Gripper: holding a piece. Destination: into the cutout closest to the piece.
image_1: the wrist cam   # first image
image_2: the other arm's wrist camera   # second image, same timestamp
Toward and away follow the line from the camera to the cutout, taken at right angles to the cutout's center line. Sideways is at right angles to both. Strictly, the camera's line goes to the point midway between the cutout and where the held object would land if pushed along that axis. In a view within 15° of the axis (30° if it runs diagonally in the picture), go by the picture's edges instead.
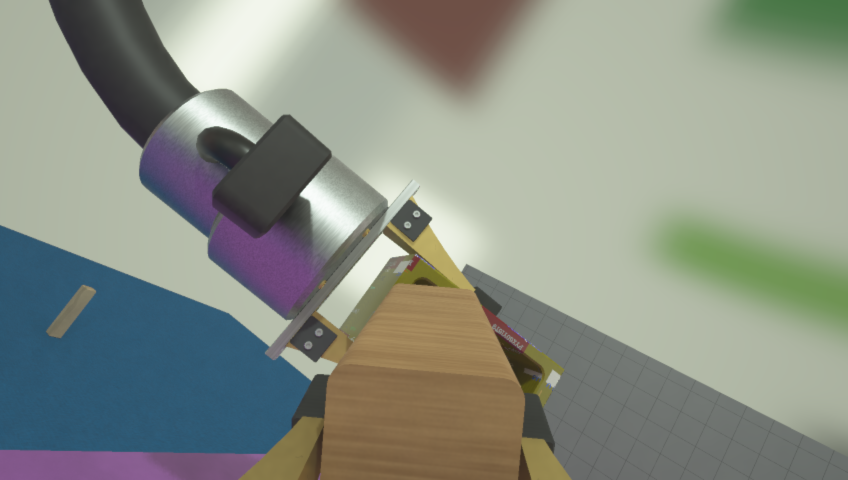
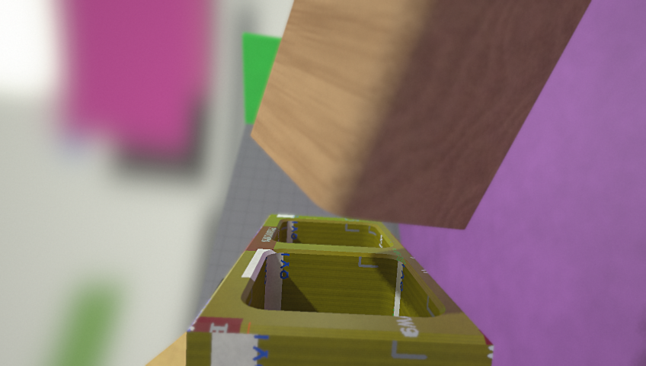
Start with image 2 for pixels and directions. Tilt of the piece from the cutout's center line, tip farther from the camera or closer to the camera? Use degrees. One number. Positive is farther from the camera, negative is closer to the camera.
+11
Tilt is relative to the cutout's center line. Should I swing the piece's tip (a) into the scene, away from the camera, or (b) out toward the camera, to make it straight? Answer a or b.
b
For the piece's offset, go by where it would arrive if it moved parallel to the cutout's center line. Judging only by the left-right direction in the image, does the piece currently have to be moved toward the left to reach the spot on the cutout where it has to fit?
Yes
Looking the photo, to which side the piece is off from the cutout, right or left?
Right
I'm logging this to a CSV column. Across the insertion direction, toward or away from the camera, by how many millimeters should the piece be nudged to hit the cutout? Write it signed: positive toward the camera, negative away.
-8.2
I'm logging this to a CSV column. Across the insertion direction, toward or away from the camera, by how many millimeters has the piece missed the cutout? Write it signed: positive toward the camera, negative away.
8.2
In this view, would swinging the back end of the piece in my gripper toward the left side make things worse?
No
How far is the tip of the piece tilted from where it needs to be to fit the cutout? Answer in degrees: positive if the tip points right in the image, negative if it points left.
-19°
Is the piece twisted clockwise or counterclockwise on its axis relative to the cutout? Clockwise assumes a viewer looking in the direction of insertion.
Counterclockwise
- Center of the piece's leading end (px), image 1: (430, 329)
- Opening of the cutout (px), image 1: (428, 331)
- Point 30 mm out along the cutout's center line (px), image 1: (451, 338)
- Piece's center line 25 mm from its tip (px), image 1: (429, 344)
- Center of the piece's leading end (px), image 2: (354, 178)
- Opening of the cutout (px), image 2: (338, 275)
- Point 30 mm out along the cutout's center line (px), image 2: (346, 153)
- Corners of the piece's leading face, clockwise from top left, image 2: (245, 130), (368, 159), (473, 231), (327, 216)
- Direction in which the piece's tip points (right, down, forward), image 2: [-0.36, 0.89, 0.29]
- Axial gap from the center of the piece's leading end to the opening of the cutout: 24.7 mm
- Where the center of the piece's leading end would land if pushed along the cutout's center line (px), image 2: (347, 288)
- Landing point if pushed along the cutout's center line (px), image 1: (414, 323)
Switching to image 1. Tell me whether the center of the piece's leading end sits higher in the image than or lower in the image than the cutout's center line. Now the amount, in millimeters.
1.1 mm higher
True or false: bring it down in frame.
True
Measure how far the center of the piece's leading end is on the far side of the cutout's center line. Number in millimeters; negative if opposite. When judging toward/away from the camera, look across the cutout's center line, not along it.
-8.5
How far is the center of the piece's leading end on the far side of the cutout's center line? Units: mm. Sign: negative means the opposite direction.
-8.5
